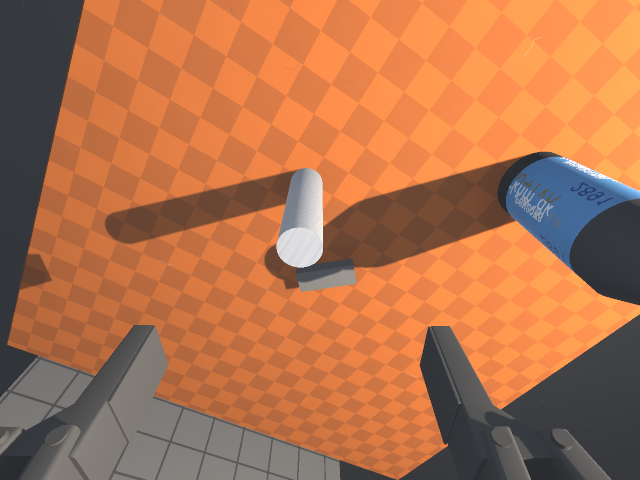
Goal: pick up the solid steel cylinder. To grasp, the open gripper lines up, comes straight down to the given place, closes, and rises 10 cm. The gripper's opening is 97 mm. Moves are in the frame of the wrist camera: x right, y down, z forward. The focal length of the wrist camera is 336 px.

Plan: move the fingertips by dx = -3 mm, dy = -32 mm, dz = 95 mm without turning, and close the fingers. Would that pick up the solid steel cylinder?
No.

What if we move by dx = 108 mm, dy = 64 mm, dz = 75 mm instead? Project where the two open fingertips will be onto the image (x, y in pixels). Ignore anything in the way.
(403, 413) and (566, 413)

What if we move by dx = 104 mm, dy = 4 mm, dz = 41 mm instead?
(411, 328) and (608, 328)

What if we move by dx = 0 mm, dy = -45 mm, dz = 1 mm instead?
(163, 224) and (422, 224)

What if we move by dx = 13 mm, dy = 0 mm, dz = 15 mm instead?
(210, 334) and (444, 335)
